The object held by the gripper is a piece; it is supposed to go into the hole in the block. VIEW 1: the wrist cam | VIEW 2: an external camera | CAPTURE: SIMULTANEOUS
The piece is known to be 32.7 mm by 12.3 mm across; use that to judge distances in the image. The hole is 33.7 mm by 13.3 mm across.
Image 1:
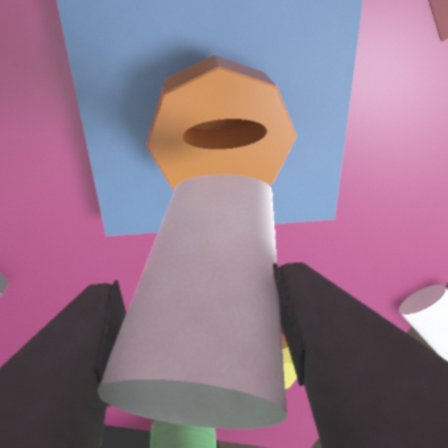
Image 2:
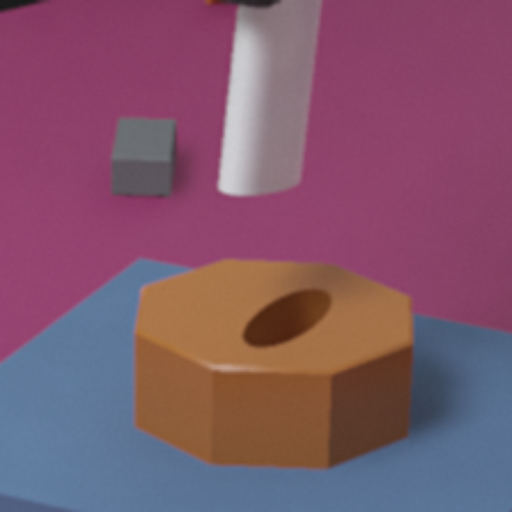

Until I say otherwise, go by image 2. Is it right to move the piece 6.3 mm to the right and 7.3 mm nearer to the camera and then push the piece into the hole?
No. Tilt the piece's back end 5° to the left and 10° nearer to the camera, pivoting on its leading end. Roll it 2° clockwise, as seen from its back end. Then make that move, and slide it straight in.

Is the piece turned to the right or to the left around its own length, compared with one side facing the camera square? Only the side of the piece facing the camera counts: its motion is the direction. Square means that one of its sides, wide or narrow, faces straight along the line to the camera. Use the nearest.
Left
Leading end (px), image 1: (222, 190)
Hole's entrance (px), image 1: (224, 134)
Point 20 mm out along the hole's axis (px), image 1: (231, 158)
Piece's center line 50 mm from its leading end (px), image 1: (200, 324)
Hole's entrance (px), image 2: (287, 317)
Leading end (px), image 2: (260, 182)
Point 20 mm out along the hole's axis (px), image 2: (290, 224)
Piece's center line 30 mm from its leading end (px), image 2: (277, 32)
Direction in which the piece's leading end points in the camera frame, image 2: [-0.13, 0.93, 0.34]
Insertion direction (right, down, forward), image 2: [-0.04, 0.86, 0.50]
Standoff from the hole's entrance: 25.9 mm
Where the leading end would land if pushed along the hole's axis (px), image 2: (257, 302)
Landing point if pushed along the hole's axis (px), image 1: (215, 154)
